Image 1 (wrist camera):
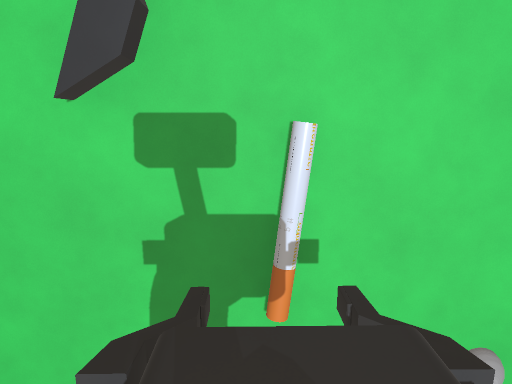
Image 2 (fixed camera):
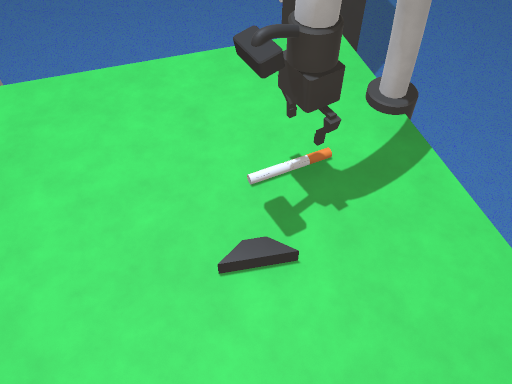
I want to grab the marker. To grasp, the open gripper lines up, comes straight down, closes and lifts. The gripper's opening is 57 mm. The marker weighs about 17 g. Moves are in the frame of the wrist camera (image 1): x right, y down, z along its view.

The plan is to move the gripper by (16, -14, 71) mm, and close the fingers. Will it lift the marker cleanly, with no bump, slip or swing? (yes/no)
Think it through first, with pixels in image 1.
Open fingertips: (248, 242) and (335, 242)
Their height above the table: 22 mm
Way in: clear.
Between the pads: nothing. They close 6 mm short of it.
Answer: no
